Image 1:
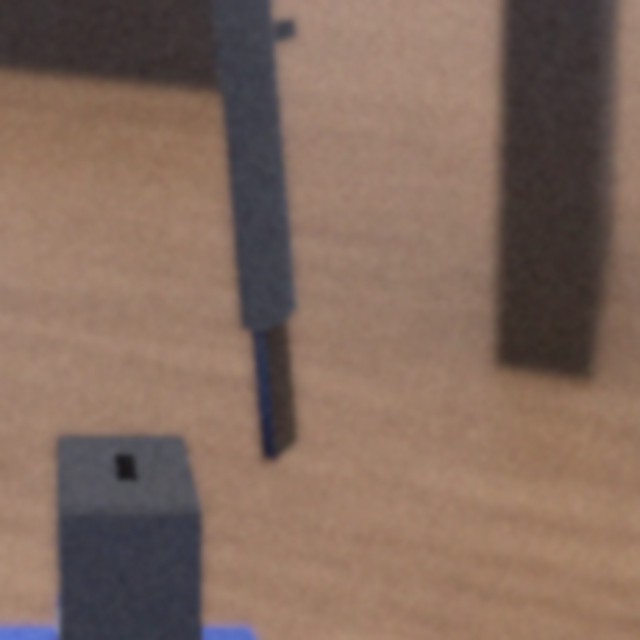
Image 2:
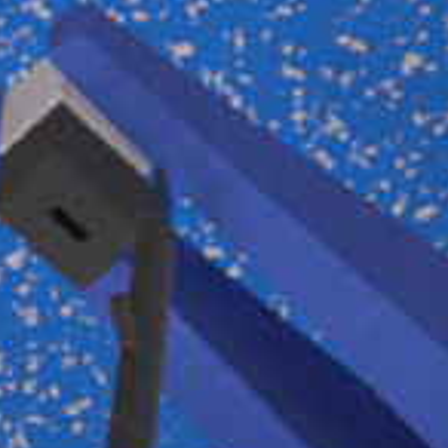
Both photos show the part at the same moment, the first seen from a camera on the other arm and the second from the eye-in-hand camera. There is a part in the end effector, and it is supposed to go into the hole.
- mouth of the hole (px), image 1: x=125, y=467
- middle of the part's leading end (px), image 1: x=280, y=450
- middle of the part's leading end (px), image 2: x=163, y=184
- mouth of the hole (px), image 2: x=69, y=224
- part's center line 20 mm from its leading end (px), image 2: x=145, y=325
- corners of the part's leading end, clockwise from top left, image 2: x=152, y=165, x=164, y=164, x=174, y=202, x=162, y=204
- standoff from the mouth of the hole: 2.0 mm
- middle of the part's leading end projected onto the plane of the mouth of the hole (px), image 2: x=163, y=172
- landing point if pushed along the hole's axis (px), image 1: x=280, y=482

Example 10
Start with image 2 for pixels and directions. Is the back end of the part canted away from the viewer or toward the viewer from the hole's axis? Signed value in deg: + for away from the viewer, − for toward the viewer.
1

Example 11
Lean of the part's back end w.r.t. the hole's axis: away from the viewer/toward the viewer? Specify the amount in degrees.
away, 1 deg

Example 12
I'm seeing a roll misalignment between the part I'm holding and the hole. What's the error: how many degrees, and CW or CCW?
32° CW

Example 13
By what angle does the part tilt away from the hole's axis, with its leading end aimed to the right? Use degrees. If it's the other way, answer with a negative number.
5

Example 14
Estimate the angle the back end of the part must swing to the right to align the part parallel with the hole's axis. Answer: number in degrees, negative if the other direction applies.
5

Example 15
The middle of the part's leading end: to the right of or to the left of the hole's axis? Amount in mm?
right, 8.3 mm

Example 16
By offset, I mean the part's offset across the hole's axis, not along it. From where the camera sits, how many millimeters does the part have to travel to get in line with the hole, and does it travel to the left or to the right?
8.3 mm, to the left

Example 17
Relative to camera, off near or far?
Near

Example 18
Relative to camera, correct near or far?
Far

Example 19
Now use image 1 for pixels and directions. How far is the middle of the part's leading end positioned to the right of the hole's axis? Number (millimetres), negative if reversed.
10.0

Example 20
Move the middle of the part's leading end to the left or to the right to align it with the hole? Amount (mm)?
left, 10.0 mm
